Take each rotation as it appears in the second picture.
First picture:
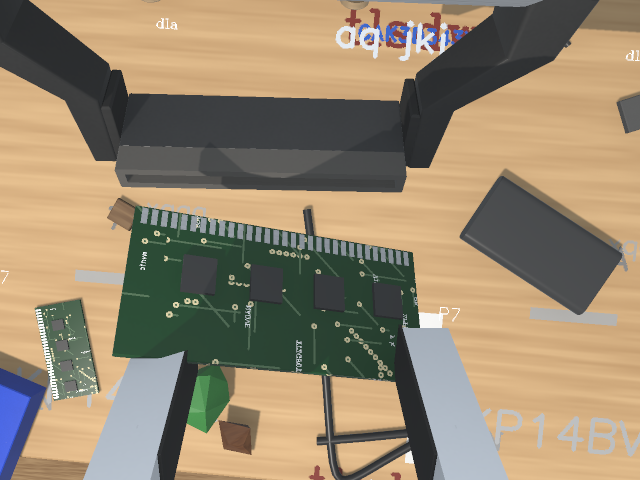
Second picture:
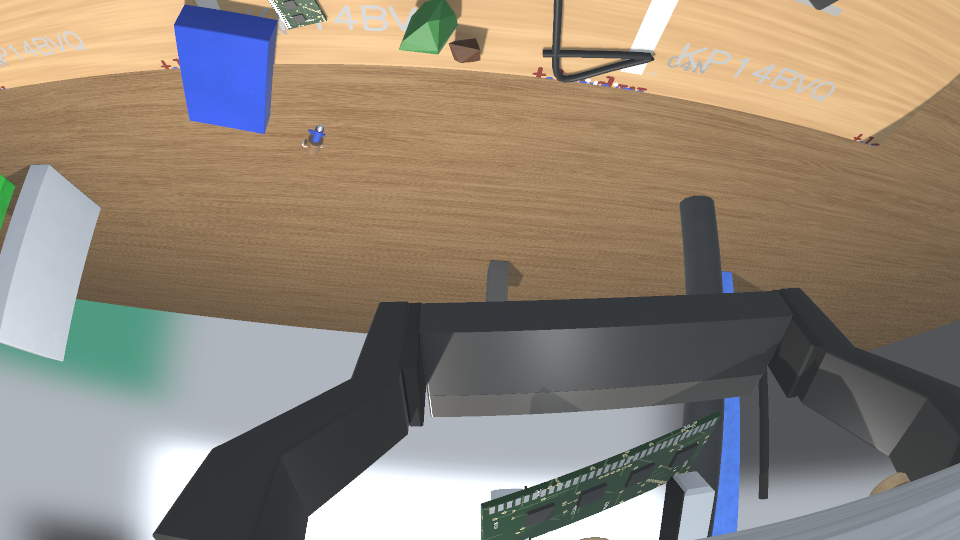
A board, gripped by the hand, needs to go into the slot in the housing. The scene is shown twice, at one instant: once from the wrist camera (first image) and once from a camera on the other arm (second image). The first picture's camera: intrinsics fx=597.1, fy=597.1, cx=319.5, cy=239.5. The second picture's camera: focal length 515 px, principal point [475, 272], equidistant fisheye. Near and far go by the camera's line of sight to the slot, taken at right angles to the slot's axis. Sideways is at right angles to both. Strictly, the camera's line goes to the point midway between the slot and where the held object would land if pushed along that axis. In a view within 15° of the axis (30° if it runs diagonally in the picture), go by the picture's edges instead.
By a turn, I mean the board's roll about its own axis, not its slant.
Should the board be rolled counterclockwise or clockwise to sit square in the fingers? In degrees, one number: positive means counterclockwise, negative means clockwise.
-17.7
